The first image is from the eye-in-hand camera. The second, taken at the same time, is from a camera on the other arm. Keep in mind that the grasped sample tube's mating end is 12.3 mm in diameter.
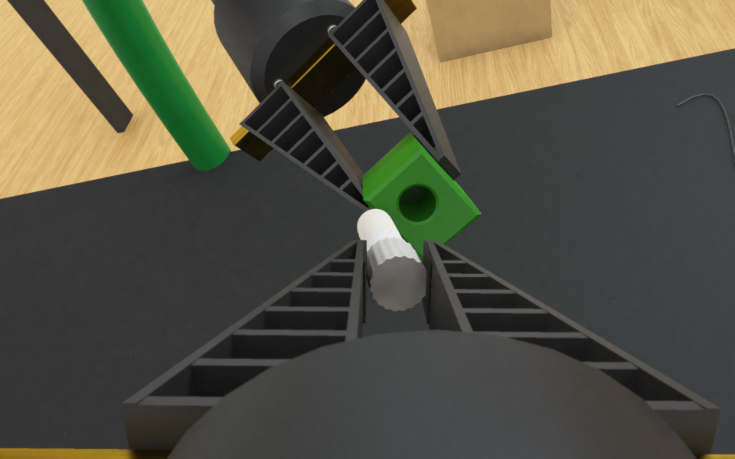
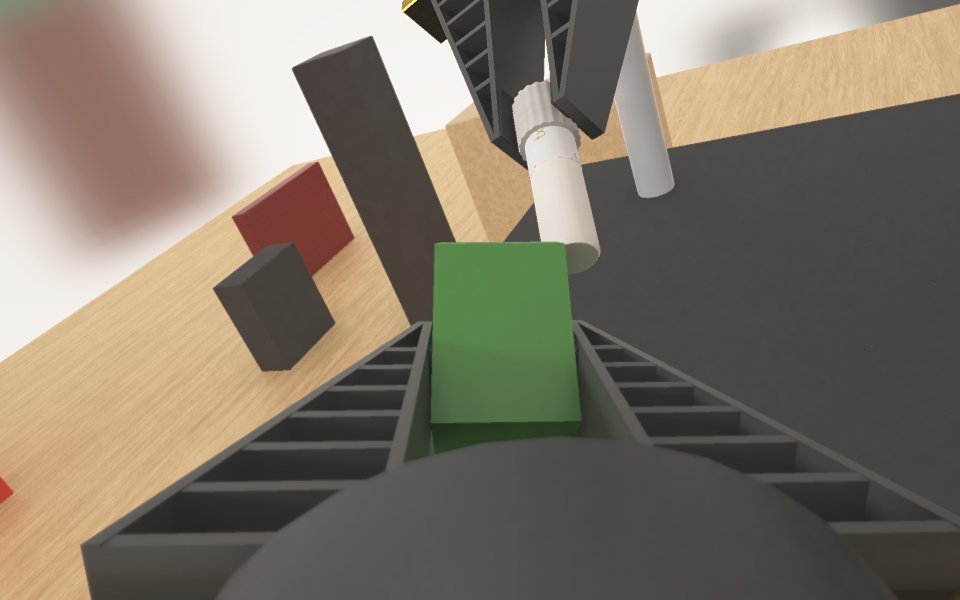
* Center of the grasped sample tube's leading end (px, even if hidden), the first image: [374, 225]
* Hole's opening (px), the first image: [417, 204]
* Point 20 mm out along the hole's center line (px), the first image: [424, 221]
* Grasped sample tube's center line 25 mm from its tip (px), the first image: [385, 250]
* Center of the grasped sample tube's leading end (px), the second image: [573, 258]
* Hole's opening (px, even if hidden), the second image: [500, 274]
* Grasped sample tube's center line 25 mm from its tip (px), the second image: [556, 176]
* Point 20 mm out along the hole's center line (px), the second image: [498, 203]
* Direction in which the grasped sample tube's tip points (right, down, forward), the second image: [0.09, 0.82, -0.57]
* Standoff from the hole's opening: 0.7 mm
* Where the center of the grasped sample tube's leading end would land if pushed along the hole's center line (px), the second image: [573, 261]
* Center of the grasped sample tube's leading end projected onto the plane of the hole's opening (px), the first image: [374, 224]
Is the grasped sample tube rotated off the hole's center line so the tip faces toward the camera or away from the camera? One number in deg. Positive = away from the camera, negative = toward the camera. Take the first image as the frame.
-1
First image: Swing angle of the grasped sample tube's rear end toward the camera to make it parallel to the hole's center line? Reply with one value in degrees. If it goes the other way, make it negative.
1
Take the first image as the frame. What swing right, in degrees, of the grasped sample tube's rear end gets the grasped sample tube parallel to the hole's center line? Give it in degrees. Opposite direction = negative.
-5
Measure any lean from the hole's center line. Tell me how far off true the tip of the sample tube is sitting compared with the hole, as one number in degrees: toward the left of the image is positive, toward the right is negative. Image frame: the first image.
5°
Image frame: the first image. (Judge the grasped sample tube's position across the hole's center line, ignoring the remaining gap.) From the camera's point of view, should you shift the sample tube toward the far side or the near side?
The near side
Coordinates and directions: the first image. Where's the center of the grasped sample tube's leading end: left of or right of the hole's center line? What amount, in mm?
16.1 mm left
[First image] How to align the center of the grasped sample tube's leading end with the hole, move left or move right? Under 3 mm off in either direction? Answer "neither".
Right
